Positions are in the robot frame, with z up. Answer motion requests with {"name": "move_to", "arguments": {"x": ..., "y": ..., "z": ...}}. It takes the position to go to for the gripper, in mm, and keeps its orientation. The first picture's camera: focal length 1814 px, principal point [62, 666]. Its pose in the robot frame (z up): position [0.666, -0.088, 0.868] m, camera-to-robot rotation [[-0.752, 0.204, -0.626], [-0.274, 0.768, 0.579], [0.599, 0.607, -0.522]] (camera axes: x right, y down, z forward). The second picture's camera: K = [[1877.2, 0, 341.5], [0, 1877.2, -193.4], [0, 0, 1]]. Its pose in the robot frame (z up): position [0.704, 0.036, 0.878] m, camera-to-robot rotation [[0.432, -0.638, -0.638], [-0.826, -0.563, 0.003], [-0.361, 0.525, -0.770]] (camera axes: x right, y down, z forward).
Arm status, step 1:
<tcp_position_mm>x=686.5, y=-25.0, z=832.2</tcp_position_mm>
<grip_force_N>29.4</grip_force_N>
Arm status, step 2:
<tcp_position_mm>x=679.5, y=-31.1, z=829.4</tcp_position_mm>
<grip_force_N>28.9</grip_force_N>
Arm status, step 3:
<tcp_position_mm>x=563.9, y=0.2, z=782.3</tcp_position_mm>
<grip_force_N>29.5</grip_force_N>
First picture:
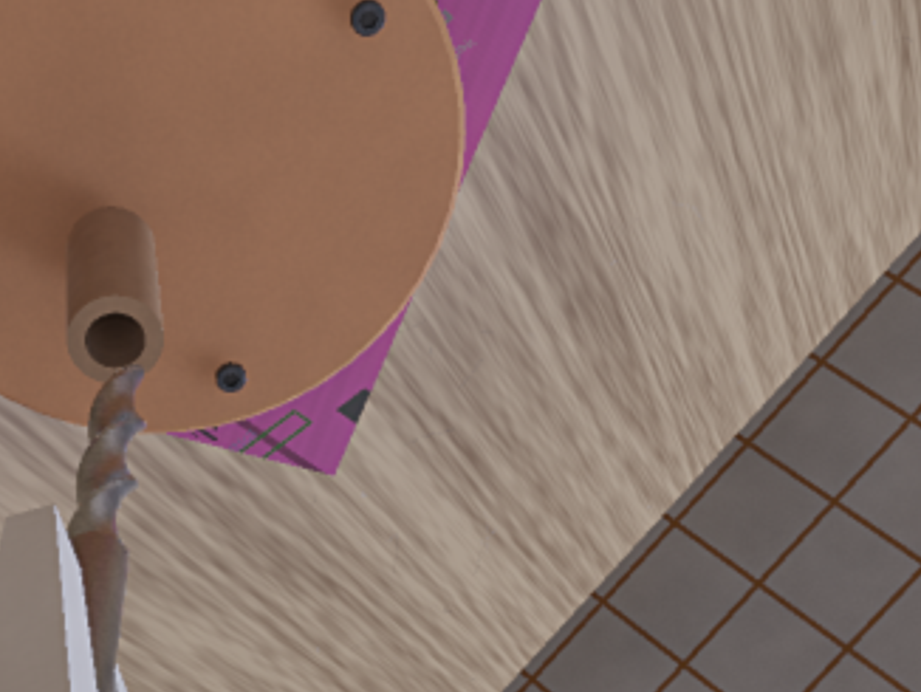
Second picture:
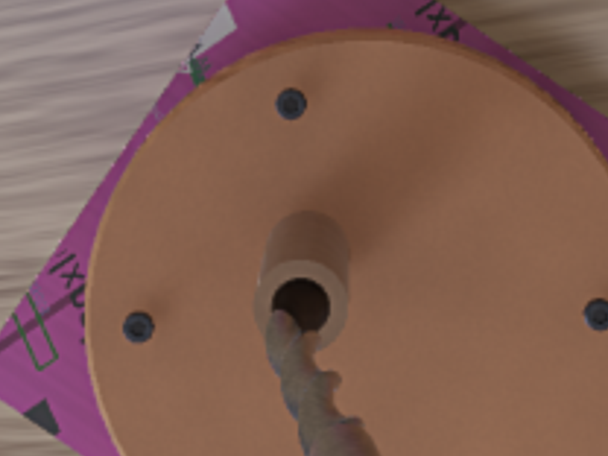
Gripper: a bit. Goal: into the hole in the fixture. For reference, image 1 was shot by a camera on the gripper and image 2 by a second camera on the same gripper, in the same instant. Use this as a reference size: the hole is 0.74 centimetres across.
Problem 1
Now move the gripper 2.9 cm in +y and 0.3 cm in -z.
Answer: {"name": "move_to", "arguments": {"x": 563.9, "y": 29.2, "z": 779.3}}
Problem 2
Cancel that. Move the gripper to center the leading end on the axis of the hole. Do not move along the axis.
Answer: {"name": "move_to", "arguments": {"x": 564.7, "y": -0.5, "z": 781.7}}
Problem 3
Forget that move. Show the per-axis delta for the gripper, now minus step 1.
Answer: x=-122.6, y=25.2, z=-49.9
